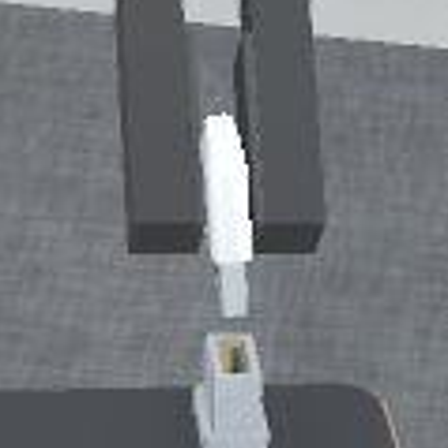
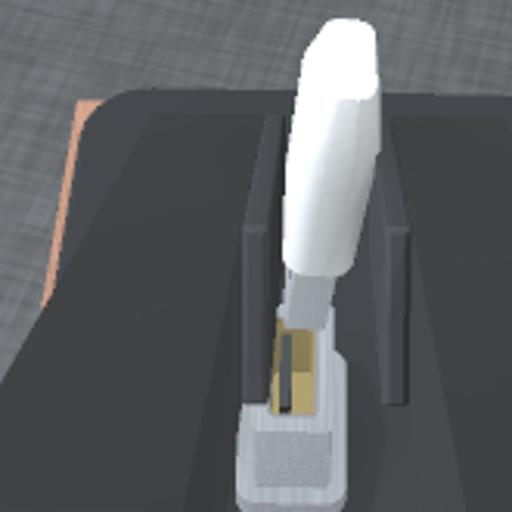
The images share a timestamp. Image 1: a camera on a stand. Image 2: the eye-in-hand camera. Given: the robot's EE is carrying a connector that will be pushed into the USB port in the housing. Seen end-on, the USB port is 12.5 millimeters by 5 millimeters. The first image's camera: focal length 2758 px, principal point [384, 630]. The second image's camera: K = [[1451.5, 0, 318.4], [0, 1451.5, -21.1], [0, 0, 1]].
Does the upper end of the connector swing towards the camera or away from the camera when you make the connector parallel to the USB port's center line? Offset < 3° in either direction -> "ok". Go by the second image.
ok

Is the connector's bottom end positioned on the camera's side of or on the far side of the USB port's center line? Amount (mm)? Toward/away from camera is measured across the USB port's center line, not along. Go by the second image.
2 mm to the far side

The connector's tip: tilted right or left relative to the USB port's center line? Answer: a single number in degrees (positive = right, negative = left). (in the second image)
-5

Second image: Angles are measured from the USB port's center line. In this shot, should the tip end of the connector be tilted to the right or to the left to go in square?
It should be tilted to the right.
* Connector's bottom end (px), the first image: [232, 301]
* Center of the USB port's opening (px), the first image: [233, 355]
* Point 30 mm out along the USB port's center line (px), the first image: [240, 221]
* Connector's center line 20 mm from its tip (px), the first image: [226, 209]
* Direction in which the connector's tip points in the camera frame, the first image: [0.02, 0.80, 0.60]
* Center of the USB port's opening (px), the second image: [293, 365]
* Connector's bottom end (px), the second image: [305, 282]
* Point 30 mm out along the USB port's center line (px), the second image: [296, 206]
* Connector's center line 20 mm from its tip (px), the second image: [326, 172]
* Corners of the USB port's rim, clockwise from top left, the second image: [273, 318], [315, 319], [314, 415], [269, 414]
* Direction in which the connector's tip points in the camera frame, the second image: [-0.12, 0.70, 0.70]
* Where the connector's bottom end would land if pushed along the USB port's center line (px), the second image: [303, 349]
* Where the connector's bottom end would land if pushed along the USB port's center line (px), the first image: [229, 361]
